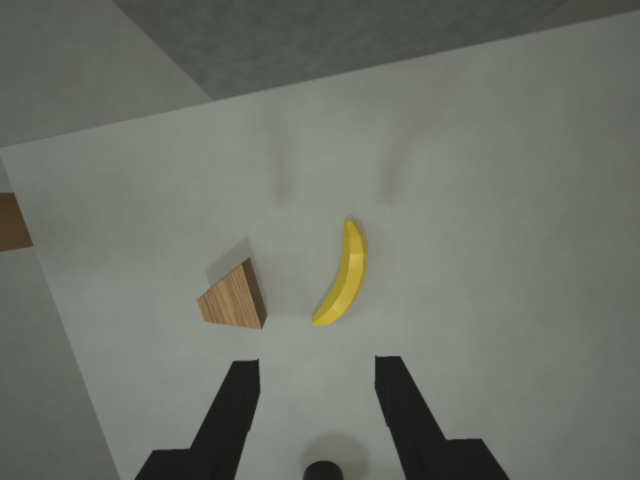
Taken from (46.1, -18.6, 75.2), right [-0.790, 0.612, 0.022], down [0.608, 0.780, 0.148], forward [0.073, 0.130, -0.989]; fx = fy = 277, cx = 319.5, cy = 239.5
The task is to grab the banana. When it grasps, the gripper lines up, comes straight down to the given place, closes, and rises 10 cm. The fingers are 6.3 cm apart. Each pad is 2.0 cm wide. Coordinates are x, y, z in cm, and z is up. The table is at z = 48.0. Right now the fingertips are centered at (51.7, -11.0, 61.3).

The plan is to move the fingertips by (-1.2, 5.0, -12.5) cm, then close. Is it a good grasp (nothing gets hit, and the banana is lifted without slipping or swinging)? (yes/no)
no

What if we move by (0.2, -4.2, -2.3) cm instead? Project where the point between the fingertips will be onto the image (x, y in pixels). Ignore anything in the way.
(272, 302)

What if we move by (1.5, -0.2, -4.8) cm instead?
(298, 342)
